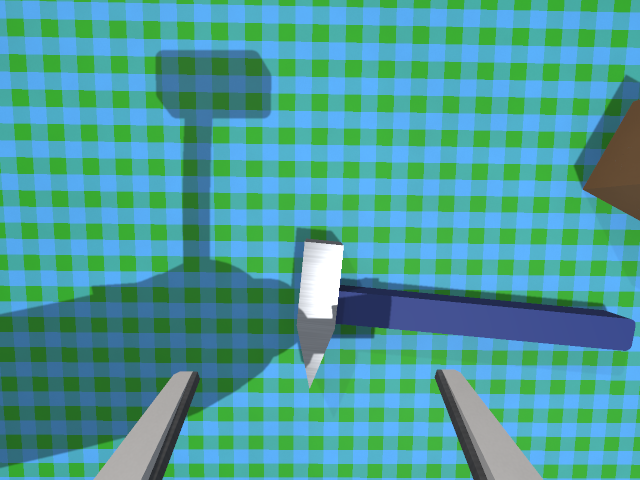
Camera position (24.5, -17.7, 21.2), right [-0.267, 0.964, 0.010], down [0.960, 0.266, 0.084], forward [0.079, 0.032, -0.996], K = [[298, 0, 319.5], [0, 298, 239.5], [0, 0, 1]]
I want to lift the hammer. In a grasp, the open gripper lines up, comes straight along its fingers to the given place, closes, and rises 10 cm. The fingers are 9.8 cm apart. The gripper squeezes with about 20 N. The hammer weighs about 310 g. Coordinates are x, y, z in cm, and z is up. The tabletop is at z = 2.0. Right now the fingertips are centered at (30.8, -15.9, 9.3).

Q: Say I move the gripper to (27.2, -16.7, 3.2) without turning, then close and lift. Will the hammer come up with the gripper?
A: Yes

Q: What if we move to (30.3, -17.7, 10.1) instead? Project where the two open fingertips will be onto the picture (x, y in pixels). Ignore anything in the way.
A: (150, 361) and (403, 359)

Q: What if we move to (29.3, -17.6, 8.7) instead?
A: (172, 325) and (401, 324)
